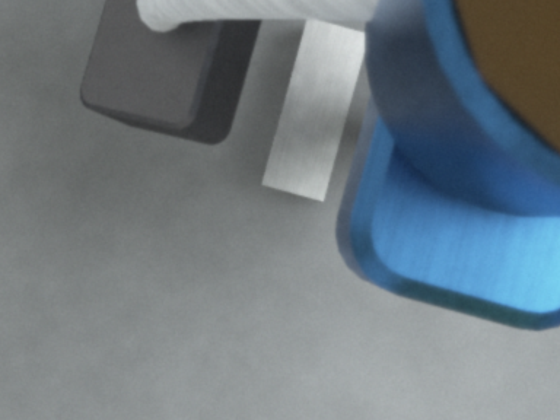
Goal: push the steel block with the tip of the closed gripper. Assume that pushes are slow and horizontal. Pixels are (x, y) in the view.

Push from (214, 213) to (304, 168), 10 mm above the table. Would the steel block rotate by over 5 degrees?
Yes.
